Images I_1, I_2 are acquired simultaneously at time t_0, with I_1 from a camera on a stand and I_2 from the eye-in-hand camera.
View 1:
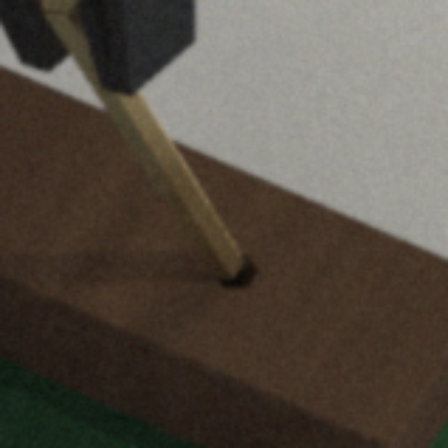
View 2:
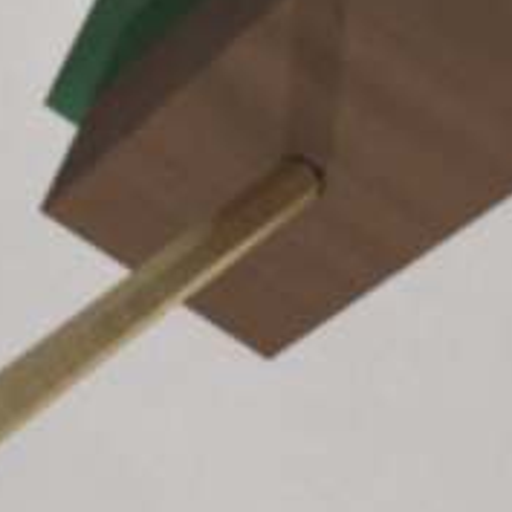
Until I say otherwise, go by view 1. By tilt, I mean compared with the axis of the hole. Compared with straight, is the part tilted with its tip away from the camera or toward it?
It's tilted with its tip away from the camera.
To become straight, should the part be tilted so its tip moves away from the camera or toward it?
It should be tilted so its tip moves toward the camera.
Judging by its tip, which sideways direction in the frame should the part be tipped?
Left
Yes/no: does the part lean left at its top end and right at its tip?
yes
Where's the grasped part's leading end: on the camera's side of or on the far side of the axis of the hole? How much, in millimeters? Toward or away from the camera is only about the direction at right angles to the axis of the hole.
Far side, 0.2 mm
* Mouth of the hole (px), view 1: (233, 270)
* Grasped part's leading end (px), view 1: (225, 263)
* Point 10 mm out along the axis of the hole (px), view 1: (238, 213)
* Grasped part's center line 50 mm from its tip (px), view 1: (127, 106)
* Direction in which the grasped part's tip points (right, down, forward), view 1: [0.15, 0.32, 0.94]
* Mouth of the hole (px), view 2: (298, 176)
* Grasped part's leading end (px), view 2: (300, 178)
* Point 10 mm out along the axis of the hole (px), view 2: (267, 261)
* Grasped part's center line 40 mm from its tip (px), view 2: (11, 398)
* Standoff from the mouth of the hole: 1.0 mm
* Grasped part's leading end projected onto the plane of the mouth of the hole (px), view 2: (303, 170)
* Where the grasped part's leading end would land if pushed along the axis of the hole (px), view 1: (225, 268)
